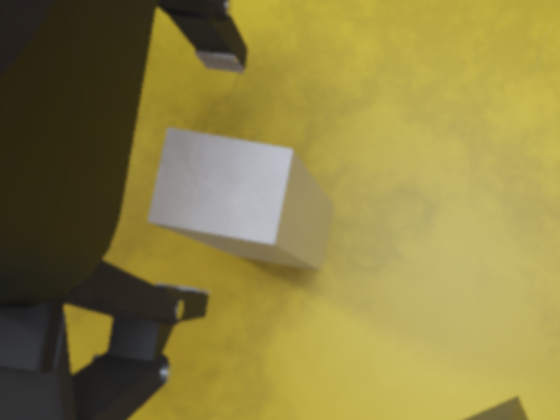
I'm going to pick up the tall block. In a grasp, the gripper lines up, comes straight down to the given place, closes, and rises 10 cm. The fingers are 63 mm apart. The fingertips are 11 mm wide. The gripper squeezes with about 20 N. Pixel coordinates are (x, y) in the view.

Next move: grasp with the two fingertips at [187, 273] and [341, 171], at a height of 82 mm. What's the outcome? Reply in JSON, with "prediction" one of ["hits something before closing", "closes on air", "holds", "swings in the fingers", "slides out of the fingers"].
{"prediction": "slides out of the fingers"}
